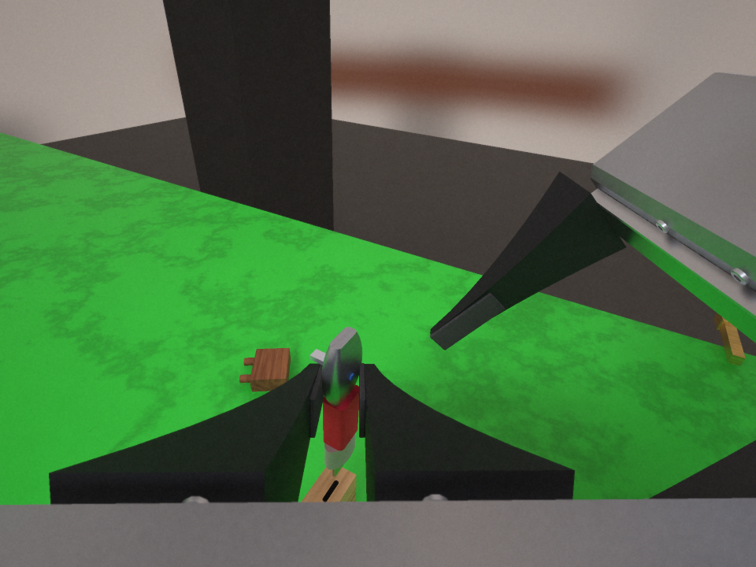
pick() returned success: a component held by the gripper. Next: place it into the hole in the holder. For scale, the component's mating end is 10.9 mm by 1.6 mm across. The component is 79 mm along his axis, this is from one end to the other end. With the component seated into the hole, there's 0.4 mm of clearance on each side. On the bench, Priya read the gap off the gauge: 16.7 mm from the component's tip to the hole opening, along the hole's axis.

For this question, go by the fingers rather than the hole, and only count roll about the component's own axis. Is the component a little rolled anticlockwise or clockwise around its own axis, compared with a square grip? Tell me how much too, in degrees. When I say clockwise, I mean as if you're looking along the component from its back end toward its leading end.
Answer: clockwise, 30 deg

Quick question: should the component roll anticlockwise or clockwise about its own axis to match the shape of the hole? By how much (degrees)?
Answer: 0 deg

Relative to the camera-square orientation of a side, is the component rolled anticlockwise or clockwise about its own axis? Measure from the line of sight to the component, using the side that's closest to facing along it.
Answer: clockwise

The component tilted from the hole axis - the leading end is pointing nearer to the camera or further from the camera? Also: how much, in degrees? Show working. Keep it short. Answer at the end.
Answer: Leading end at (339, 467)
50 mm back along its center line: (341, 393)
If it were straight, that would be at (338, 390)
The difference has a component of 2.9 px nearer to the camera
At about 1.95 px/mm, that's 2.9 / 1.95 = 1.5 mm
Its back end leans asin(1.5 / 50) = 2° that way, so its leading end points further from the camera
So: further, 2 deg

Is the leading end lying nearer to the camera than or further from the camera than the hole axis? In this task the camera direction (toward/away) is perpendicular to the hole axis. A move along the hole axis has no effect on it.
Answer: further

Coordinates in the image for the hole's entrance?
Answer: (330, 490)

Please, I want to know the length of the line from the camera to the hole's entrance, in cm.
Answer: 22.1 cm

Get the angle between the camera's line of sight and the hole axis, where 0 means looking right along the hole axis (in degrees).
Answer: 31 deg

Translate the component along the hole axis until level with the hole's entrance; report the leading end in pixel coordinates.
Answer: (340, 488)

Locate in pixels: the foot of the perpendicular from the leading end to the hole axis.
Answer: (329, 469)
